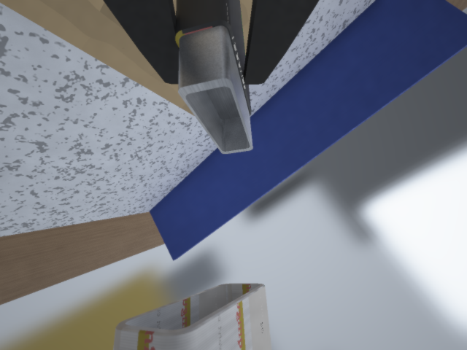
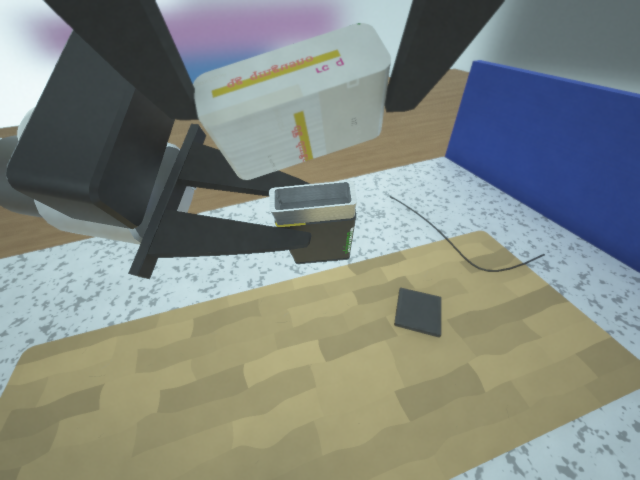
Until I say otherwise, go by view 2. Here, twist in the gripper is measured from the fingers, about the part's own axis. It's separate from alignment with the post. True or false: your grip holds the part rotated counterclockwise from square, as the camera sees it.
True
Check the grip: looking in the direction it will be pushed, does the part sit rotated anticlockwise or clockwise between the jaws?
It sits rotated anticlockwise between the jaws.
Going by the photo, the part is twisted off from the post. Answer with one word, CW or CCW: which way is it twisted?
CCW
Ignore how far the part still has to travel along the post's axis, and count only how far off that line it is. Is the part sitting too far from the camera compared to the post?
No
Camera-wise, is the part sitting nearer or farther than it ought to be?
nearer
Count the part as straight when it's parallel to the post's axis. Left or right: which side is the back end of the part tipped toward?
Left
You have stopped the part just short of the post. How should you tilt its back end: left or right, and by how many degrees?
Right, 3°
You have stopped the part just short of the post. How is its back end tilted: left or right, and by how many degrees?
Left, 3°
